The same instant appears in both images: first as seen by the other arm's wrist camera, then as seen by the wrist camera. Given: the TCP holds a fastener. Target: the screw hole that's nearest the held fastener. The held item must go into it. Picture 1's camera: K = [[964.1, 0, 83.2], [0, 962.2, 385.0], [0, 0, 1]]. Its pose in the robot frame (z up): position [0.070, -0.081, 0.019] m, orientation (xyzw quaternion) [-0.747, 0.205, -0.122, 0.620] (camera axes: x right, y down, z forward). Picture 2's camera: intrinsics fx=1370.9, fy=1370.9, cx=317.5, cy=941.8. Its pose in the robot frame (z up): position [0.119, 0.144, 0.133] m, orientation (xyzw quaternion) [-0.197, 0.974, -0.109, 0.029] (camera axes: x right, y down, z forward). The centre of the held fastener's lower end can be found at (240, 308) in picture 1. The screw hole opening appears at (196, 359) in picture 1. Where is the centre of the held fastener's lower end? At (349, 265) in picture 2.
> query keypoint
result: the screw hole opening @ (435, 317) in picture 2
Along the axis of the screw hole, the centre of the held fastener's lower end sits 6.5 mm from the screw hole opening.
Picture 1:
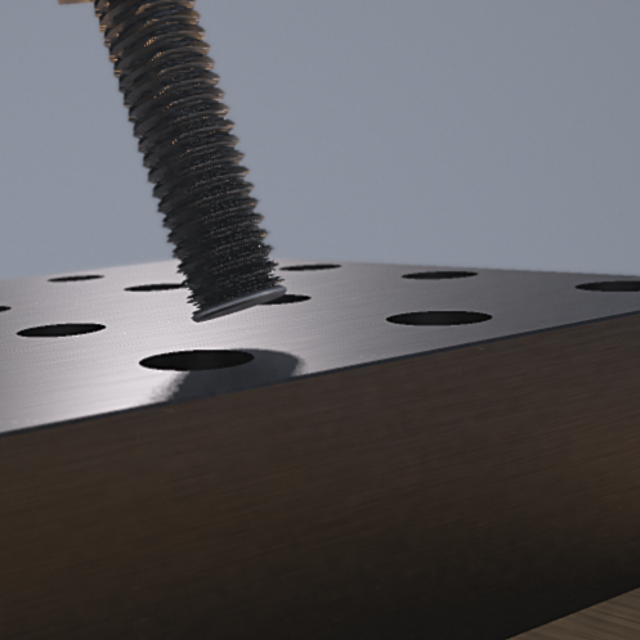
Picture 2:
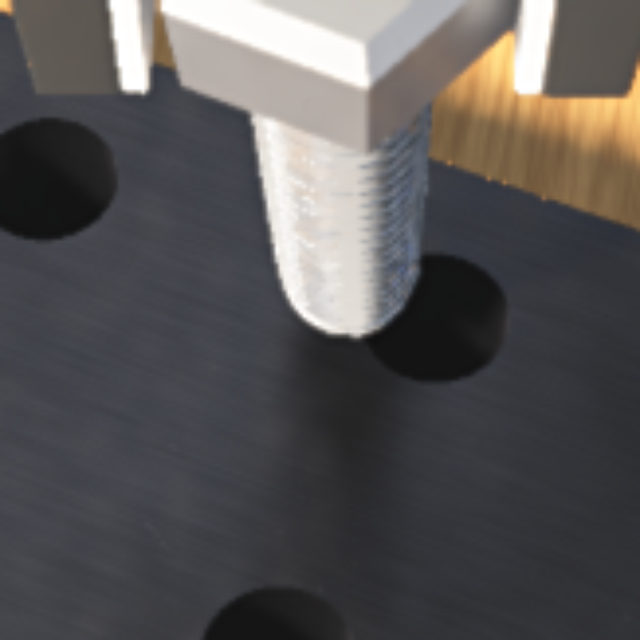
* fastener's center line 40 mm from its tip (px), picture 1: (163, 68)
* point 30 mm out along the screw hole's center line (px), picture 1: (186, 157)
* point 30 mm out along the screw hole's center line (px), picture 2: (456, 109)
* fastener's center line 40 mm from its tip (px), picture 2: (341, 79)
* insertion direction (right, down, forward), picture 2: [0.01, 0.22, 0.97]
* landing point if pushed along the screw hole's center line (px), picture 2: (348, 303)
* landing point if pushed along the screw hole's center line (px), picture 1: (241, 348)
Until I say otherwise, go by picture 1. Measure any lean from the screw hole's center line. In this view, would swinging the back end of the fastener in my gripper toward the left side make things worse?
Yes
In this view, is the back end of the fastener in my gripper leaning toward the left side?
Yes
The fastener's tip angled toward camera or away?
toward
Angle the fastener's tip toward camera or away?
away
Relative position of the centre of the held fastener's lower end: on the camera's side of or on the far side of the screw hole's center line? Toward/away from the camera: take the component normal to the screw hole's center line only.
far side
